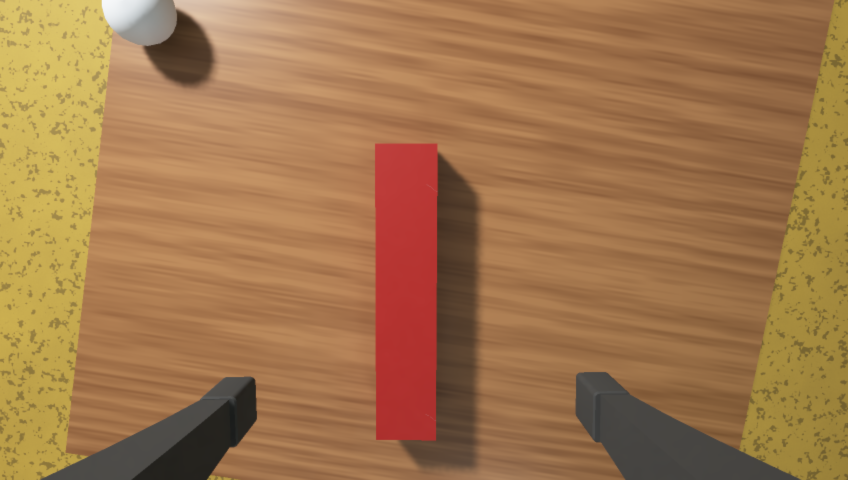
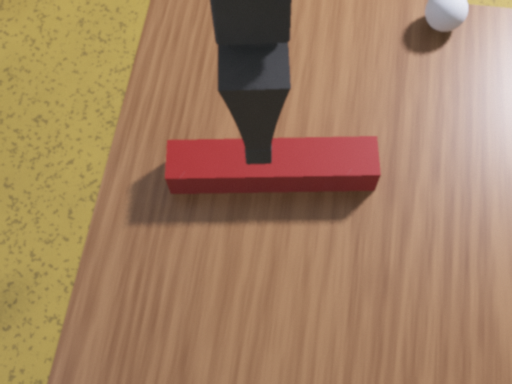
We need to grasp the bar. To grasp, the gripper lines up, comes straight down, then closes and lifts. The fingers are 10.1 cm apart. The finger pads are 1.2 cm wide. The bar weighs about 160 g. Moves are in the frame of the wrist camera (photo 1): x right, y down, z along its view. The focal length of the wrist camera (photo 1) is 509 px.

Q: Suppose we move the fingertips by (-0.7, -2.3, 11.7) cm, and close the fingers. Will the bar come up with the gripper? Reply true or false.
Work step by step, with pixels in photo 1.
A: Open fingertips: (314, 291) and (498, 288)
Their height above the table: 4.0 cm
Way in: clear.
Between the pads: nothing. They close 0.9 cm short of it.
Answer: false

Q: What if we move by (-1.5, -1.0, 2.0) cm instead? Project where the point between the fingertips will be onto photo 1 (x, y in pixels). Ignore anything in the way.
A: (375, 351)
